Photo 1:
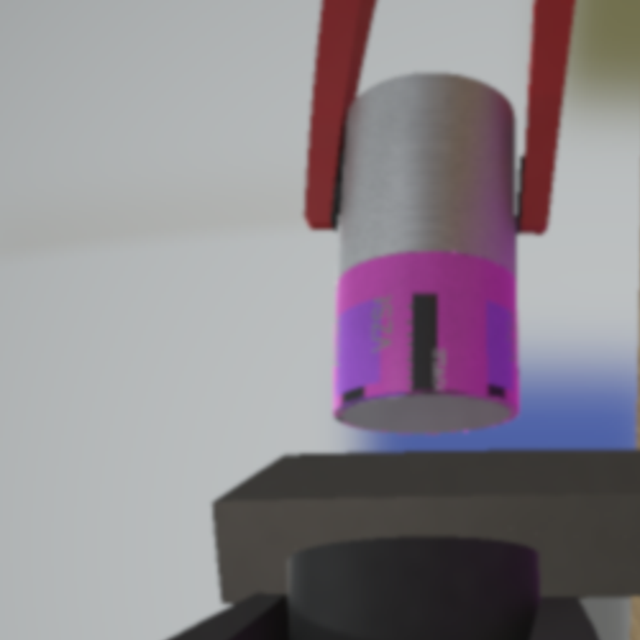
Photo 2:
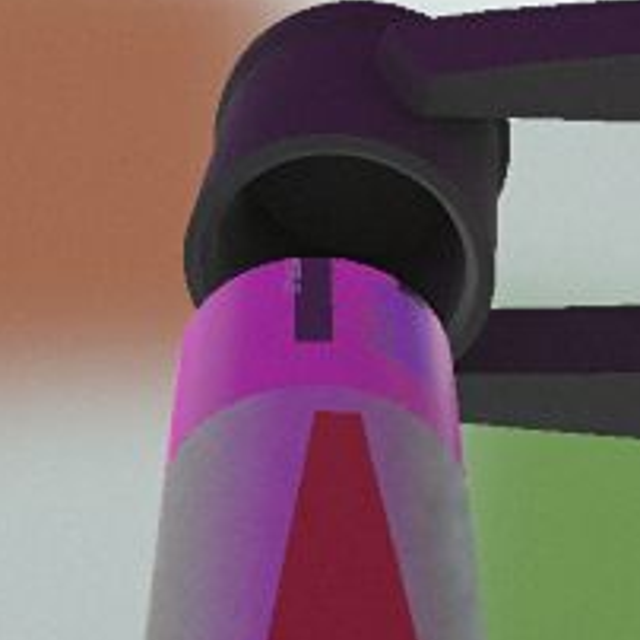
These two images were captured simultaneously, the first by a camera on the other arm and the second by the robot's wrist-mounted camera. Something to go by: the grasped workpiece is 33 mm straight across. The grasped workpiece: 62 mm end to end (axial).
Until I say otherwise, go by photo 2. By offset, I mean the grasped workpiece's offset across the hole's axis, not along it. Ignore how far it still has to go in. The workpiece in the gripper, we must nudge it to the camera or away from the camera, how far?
Away from the camera, 2.5 mm.
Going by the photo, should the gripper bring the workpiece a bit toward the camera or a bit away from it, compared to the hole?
A bit away from the camera, 2.5 mm.
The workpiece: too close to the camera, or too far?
Too close
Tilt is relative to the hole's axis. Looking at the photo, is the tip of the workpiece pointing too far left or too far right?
It's pointing too far left.
